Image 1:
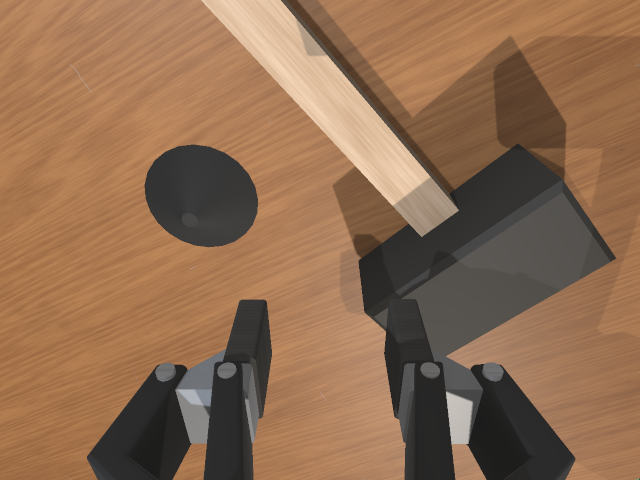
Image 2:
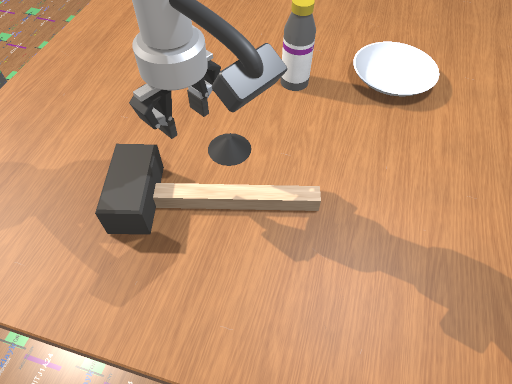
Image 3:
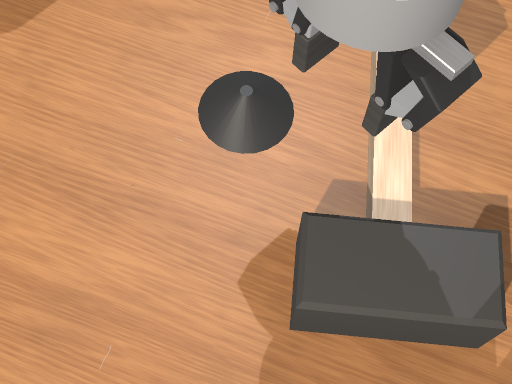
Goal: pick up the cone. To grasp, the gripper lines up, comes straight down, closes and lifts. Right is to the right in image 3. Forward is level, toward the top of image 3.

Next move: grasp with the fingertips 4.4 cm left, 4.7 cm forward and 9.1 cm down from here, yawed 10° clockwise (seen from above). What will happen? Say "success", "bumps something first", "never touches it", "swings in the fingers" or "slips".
slips

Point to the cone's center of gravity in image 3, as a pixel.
[246, 105]
